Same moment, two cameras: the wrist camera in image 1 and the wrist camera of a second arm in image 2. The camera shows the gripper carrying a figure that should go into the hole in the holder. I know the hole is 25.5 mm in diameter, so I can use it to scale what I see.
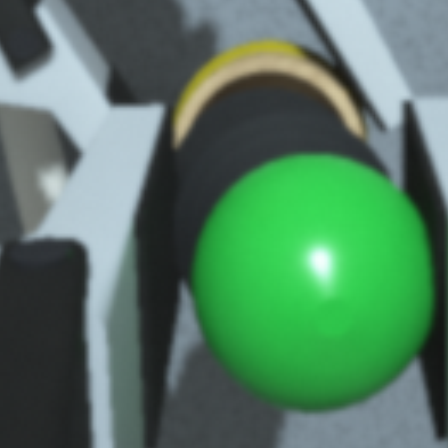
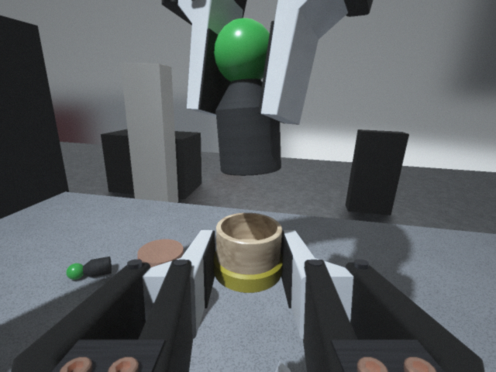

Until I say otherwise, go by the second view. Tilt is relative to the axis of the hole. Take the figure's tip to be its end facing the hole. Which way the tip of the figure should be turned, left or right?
It should be turned to the left.
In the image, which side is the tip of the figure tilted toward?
Right
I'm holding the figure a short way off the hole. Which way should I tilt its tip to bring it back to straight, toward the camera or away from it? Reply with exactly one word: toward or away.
away
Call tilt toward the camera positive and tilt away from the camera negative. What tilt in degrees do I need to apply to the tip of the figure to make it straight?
-5°
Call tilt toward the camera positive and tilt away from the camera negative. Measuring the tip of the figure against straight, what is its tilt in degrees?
+5°
